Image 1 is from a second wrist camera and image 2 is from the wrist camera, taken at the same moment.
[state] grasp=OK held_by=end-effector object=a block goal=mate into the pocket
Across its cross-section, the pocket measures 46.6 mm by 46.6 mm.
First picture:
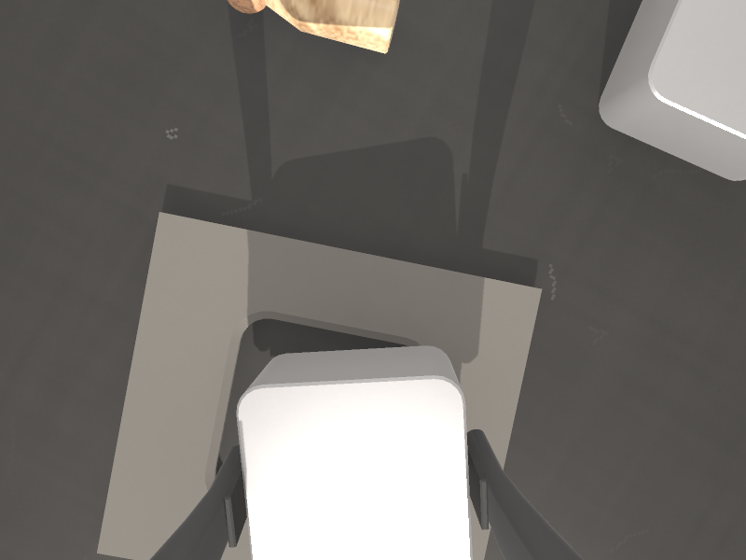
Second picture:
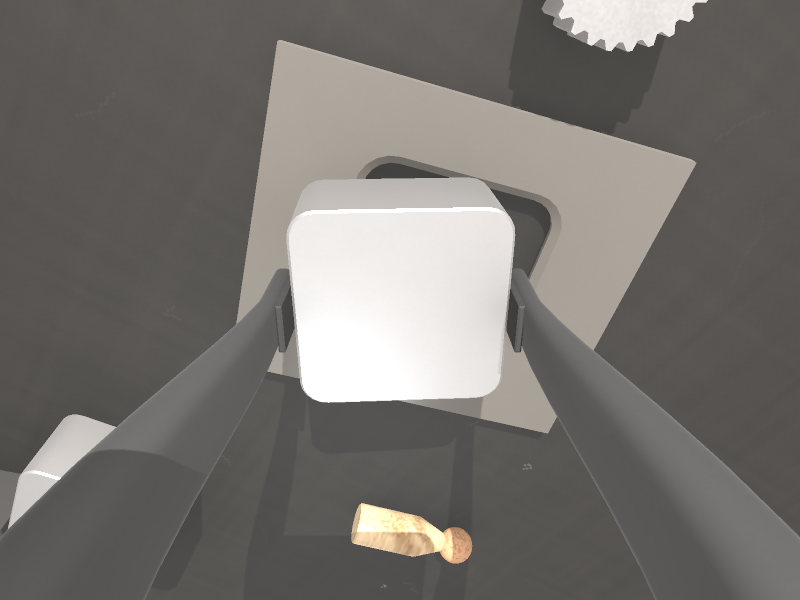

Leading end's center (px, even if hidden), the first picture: (362, 438)
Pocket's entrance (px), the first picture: (319, 425)
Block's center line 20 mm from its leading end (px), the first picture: (356, 481)
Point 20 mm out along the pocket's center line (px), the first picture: (312, 456)
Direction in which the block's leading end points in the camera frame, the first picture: [0.03, -0.13, 0.99]
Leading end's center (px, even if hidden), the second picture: (396, 268)
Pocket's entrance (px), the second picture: (438, 270)
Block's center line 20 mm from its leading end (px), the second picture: (401, 306)
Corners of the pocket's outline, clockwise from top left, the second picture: (369, 157), (562, 209), (494, 363), (328, 324)
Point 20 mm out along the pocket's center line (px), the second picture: (441, 313)
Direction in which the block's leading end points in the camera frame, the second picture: [-0.05, -0.44, 0.89]
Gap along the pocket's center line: 4 mm
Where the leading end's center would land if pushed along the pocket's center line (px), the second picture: (397, 260)
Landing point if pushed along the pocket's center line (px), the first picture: (362, 432)
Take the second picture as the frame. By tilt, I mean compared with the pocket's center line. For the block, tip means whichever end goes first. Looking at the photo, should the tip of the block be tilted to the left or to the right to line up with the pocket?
To the right.
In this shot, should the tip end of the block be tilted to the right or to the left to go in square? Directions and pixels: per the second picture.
It should be tilted to the right.
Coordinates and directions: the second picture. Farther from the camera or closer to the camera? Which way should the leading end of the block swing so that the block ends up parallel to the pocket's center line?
Closer
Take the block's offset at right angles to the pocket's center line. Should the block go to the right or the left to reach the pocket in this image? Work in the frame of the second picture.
The right
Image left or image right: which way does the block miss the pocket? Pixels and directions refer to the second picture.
Image left
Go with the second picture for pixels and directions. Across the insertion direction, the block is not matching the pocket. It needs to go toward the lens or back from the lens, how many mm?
Back from the lens, 3 mm.
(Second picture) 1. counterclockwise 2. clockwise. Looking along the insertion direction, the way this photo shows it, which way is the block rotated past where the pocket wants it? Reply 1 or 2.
1
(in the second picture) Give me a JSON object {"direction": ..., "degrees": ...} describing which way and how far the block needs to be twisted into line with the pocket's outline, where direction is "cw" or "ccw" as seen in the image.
{"direction": "cw", "degrees": 15}
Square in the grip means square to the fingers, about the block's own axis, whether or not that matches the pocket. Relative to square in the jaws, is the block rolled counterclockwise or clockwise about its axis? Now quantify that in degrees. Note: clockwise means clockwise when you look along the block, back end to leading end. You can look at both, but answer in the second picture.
0°
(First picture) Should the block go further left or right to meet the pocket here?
left
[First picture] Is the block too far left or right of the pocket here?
right
